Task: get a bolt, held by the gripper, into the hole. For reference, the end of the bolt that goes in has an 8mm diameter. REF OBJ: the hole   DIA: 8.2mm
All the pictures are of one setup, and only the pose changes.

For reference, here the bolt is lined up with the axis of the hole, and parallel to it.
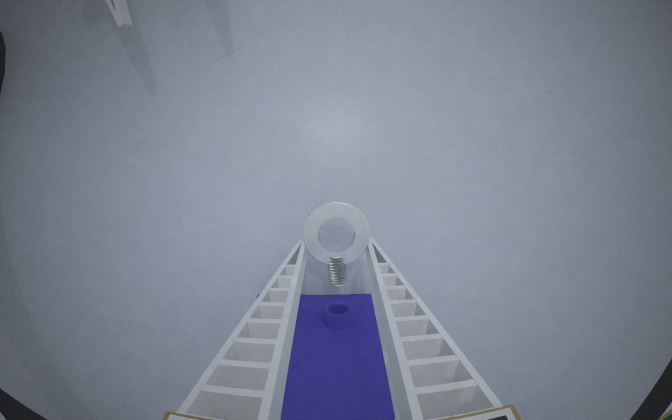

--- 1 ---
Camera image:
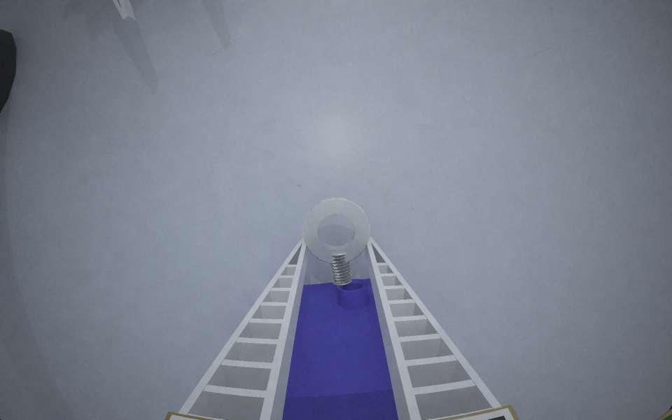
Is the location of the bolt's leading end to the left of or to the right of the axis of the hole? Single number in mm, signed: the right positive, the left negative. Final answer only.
-4

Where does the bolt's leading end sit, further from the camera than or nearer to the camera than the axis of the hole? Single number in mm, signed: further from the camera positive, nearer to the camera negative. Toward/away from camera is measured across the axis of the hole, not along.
4

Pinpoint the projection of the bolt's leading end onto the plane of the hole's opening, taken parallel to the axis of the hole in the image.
[342, 282]

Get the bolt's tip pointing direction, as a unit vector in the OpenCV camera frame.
[0.11, 0.98, 0.17]

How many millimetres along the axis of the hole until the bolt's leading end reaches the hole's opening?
0 mm

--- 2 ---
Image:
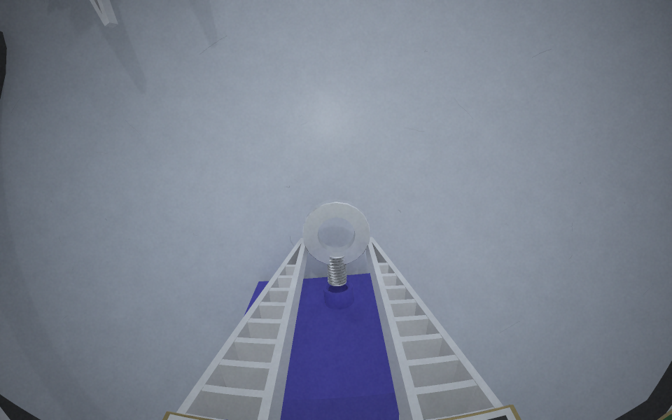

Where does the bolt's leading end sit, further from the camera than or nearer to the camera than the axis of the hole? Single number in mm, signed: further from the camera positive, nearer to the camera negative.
-1

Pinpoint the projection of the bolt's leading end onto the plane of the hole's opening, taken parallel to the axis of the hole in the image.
[337, 288]

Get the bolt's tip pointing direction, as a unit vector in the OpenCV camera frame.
[0.01, 0.96, 0.28]

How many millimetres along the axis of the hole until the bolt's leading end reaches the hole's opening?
3 mm

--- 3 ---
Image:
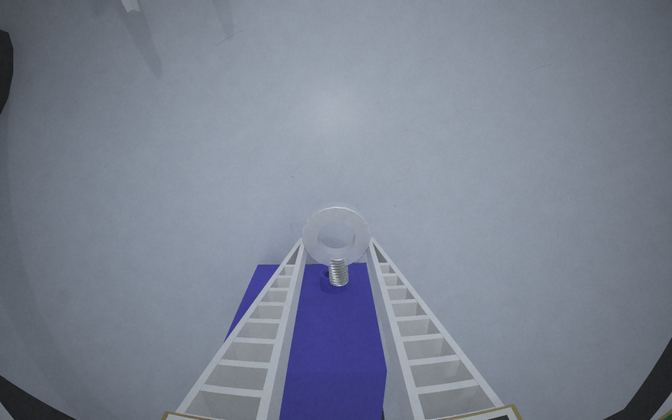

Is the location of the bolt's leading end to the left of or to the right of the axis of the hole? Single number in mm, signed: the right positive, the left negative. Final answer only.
2

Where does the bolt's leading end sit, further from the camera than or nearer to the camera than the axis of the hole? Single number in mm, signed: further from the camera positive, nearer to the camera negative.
-11

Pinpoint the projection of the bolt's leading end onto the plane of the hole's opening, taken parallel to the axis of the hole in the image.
[339, 285]

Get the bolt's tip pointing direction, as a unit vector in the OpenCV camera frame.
[0.05, 0.92, 0.40]

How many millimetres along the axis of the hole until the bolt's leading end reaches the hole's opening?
2 mm

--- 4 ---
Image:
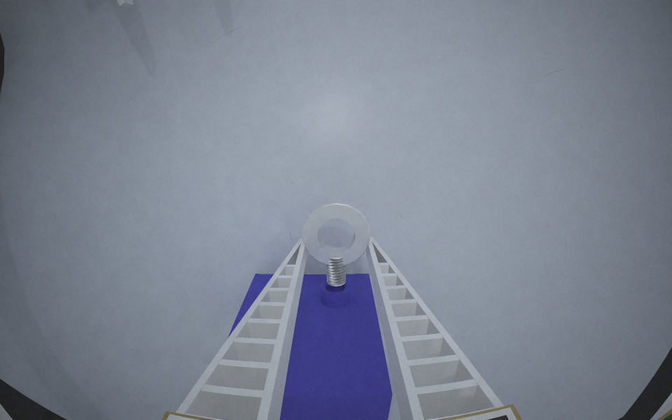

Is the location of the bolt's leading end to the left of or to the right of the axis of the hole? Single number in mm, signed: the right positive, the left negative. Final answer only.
0

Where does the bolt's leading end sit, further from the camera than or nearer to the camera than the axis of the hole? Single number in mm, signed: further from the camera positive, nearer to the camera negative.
-3

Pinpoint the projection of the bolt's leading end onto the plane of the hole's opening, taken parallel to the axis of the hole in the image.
[336, 289]

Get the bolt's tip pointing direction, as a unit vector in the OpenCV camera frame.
[0.00, 0.95, 0.32]

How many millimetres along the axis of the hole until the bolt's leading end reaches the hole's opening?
4 mm

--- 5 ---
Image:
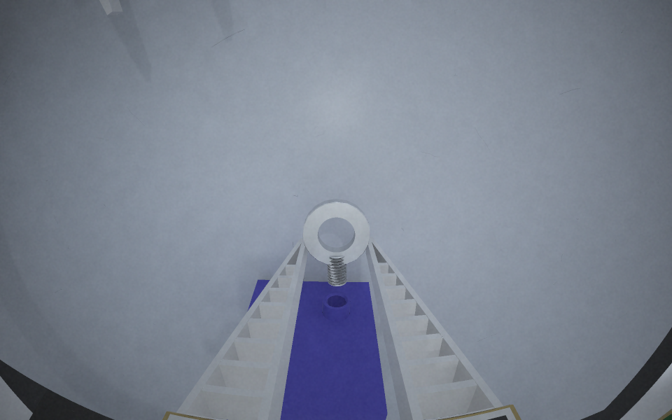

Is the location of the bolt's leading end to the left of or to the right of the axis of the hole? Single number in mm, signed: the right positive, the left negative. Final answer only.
0

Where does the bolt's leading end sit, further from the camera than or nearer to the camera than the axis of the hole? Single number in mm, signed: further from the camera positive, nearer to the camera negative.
-3

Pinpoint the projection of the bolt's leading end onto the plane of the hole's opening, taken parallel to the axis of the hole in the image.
[336, 304]

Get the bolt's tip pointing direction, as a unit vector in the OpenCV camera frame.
[0.01, 0.96, 0.28]

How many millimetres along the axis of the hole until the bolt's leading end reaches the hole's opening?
13 mm

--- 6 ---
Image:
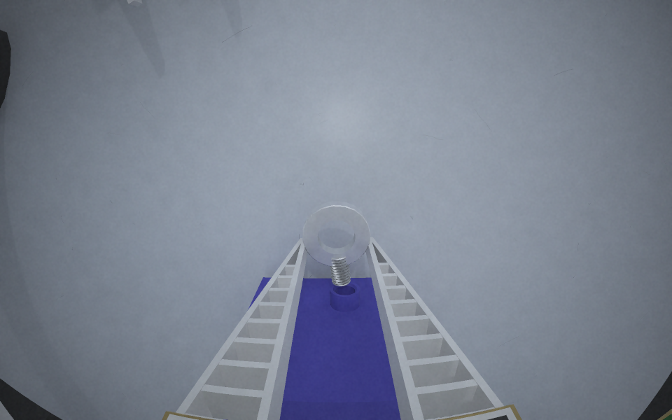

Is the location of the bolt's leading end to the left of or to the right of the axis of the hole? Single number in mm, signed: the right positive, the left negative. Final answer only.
-1

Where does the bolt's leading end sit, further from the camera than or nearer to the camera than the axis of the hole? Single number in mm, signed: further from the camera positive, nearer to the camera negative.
1

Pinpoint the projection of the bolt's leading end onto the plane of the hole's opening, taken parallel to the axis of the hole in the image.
[341, 287]

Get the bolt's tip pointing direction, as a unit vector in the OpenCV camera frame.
[0.09, 0.93, 0.36]

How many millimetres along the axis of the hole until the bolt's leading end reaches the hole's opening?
3 mm
